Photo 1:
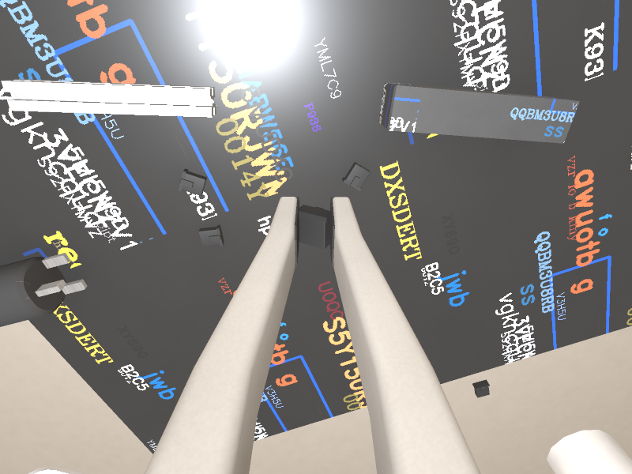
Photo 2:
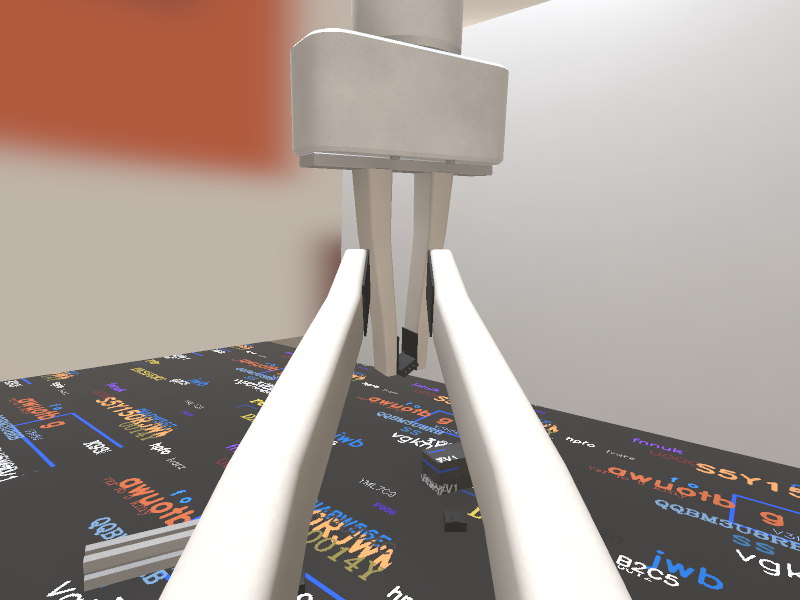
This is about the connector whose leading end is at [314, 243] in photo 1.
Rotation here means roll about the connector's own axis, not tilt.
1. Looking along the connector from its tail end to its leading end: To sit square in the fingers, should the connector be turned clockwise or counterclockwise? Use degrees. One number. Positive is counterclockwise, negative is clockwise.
29
